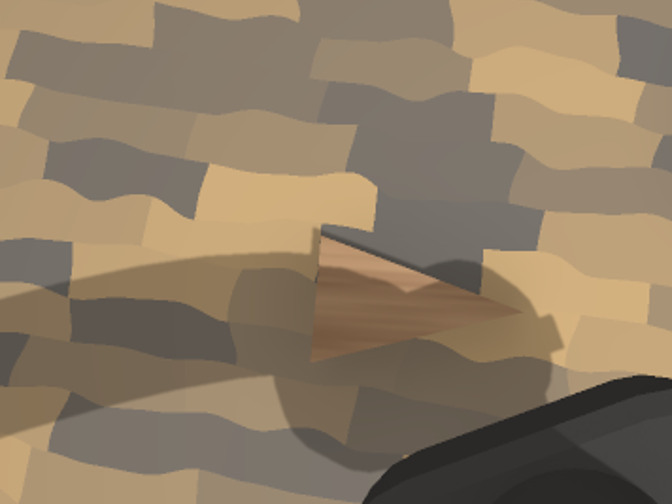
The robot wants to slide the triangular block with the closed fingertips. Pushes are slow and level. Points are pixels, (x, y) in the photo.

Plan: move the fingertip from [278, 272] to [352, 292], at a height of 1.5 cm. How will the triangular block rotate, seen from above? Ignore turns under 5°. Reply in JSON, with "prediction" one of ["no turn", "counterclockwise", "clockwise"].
{"prediction": "no turn"}
